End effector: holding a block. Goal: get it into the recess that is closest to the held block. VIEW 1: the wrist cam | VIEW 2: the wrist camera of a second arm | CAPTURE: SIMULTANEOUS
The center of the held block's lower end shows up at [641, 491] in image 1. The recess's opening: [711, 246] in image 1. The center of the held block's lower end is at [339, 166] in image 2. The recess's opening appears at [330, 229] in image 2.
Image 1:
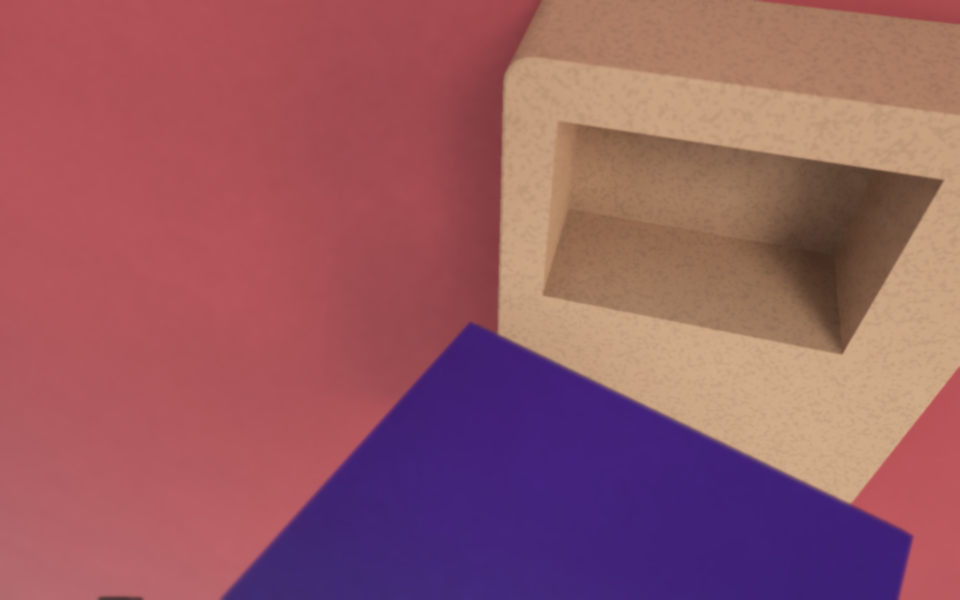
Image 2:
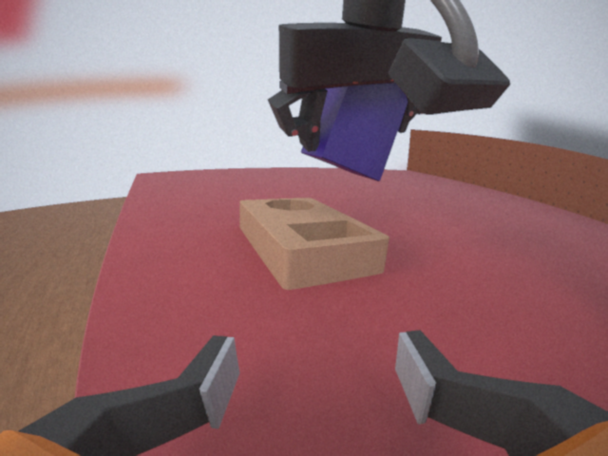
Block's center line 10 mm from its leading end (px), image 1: [610, 549]
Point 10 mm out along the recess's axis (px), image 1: [707, 284]
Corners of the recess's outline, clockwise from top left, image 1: [557, 120], [944, 179], [842, 354], [542, 295]
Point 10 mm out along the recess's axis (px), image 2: [331, 217]
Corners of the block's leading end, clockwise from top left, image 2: [301, 153], [322, 158], [378, 181], [353, 173]
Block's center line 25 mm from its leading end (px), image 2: [350, 138]
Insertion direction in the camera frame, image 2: [-0.06, 0.95, 0.30]
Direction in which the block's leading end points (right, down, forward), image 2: [-0.34, 0.92, 0.19]
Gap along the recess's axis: 50.7 mm
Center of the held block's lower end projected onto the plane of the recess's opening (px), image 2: [334, 227]
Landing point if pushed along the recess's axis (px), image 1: [674, 253]
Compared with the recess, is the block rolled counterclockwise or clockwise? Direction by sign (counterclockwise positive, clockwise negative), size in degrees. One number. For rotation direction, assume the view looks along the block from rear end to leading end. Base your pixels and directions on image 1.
0.0
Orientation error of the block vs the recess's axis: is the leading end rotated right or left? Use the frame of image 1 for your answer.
Right
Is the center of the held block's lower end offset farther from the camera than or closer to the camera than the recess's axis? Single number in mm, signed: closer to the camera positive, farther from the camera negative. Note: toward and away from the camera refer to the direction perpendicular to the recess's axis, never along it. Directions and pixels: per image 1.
-2.4
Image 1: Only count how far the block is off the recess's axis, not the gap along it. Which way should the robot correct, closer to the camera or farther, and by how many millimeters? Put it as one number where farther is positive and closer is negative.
-2.4 mm
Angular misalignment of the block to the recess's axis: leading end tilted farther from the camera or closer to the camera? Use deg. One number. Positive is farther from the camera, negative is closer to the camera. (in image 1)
3.8
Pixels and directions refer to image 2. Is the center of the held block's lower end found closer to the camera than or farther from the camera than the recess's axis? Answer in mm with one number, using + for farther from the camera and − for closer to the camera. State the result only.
5.8
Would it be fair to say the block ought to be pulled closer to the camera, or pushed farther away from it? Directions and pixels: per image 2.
pulled
